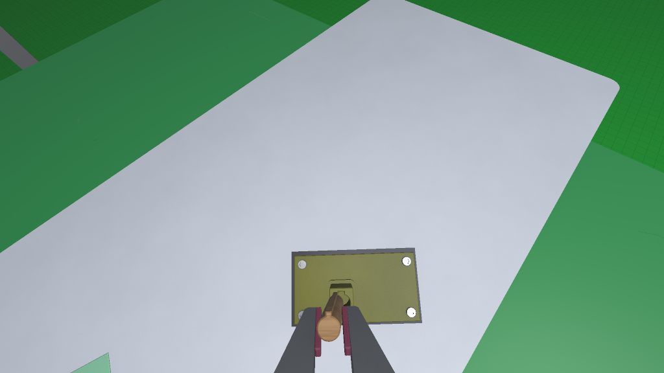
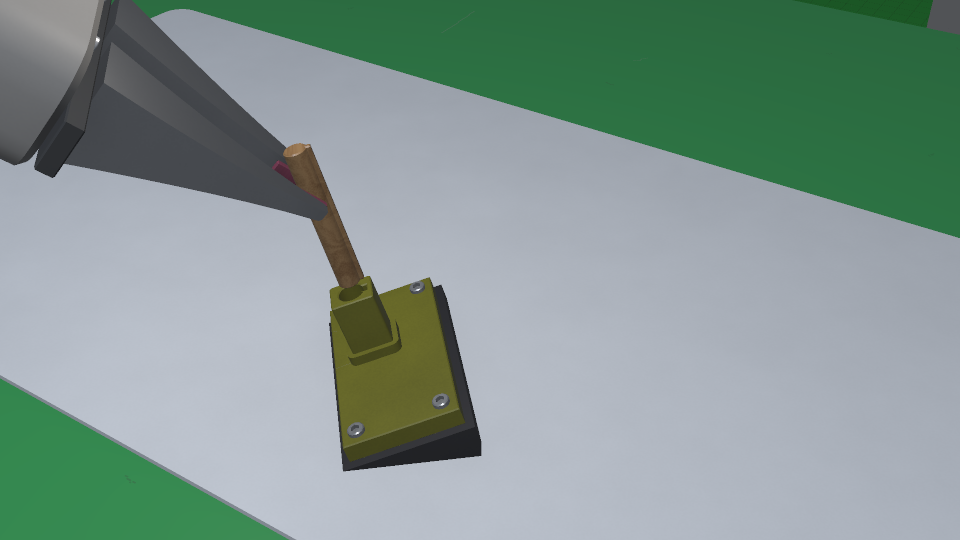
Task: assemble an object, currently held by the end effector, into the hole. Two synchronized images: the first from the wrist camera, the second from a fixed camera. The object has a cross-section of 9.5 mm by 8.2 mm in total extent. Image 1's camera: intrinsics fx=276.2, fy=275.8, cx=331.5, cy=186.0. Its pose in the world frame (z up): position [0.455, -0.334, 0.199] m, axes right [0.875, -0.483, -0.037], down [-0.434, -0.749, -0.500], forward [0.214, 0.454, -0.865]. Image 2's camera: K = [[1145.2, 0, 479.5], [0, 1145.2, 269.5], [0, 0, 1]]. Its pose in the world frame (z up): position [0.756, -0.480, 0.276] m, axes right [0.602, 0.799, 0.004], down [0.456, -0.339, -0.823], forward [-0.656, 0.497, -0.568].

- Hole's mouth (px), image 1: (341, 303)
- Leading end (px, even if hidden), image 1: (335, 302)
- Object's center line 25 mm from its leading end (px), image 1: (333, 311)
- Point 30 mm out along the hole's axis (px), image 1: (342, 315)
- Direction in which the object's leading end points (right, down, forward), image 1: [0.06, 0.25, 0.97]
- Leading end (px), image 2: (350, 281)
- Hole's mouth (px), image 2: (350, 291)
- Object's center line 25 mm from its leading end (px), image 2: (326, 225)
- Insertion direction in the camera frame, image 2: [0.28, 0.76, 0.58]
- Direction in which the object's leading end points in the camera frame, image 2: [0.26, 0.78, 0.56]
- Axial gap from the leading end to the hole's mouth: 2.1 mm
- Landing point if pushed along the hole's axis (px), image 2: (352, 286)
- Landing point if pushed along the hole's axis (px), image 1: (335, 301)

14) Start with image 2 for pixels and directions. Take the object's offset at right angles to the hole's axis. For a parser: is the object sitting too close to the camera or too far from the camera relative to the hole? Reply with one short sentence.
It is too far from the camera.

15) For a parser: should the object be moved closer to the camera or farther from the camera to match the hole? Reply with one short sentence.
It should be moved closer to the camera.

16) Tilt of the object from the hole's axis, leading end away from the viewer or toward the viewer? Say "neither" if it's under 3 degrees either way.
neither

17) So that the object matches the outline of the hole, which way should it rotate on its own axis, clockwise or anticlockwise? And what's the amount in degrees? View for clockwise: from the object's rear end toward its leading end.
0.0 degrees

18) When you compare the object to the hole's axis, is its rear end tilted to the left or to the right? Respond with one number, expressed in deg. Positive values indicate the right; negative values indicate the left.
1.6

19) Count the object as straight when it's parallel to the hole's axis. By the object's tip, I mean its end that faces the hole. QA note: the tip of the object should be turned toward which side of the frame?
Right

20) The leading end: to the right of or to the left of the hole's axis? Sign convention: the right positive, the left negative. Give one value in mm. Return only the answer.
1.3

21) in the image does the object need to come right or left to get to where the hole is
left
